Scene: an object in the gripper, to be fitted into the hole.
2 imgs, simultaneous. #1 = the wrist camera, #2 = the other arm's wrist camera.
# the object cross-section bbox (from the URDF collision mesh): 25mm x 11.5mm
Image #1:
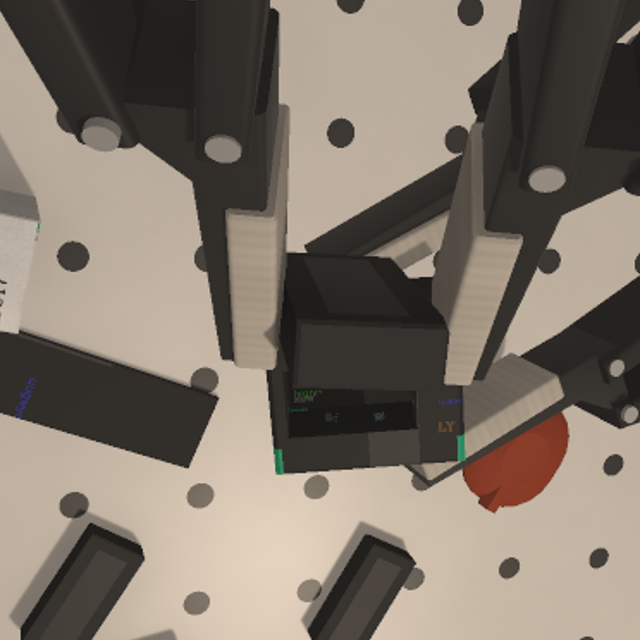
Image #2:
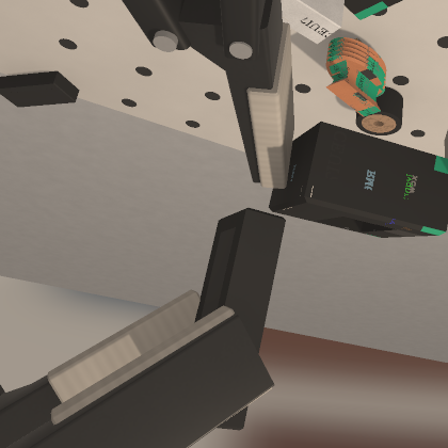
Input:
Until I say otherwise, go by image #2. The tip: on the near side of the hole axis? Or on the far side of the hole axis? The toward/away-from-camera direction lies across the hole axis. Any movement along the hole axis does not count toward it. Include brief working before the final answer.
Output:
Image #2: tip at (251, 217), hole at (353, 225)
Image #1: tip at (330, 280), hole at (350, 400)
Let g be the gap along the axis, d the offset away from image #2's camera, and s the offset to the right in image #2
s ≈ -29.3 mm
In image #2 it looks 3.8 mm out along the axis: 0.99 g + 0.1 d + 0.01 s = 3.8
In image #1 it looks -2.4 mm across the axis (right is positive): -0.97 d + 0.23 s = -2.4
Solving: g = 4.6 mm, d = -4.5 mm
So: near side
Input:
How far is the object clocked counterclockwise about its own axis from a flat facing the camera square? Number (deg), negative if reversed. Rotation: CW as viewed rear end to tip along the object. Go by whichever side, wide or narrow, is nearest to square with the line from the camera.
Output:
-17
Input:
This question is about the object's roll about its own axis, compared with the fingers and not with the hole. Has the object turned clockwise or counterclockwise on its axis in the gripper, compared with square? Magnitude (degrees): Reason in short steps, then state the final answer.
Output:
Across its tip, its midline runs from (234, 213) to (267, 222)
Square in the fingers, that would run from (234, 213) to (267, 222)
So it's rolled about 0°
So: 0 deg
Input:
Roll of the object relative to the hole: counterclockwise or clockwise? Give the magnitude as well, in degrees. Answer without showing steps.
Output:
clockwise, 8 deg
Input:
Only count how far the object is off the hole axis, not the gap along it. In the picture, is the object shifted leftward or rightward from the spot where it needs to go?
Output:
It's shifted leftward.
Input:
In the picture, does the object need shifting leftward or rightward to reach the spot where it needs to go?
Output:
It needs shifting rightward.
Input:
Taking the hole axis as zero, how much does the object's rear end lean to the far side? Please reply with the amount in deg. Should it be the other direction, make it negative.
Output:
-7
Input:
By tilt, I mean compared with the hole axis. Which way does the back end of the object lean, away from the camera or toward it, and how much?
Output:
Toward the camera, 7 degrees.
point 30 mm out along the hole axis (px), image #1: (355, 455)
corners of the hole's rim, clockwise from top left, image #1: (282, 371), (414, 362), (417, 429), (288, 438)
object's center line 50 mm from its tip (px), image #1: (368, 348)
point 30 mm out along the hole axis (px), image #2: (332, 326)
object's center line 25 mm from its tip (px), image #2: (231, 305)
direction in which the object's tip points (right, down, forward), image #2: [0.16, -0.95, 0.28]
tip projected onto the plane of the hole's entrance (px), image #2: (254, 202)
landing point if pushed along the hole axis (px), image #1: (330, 275)
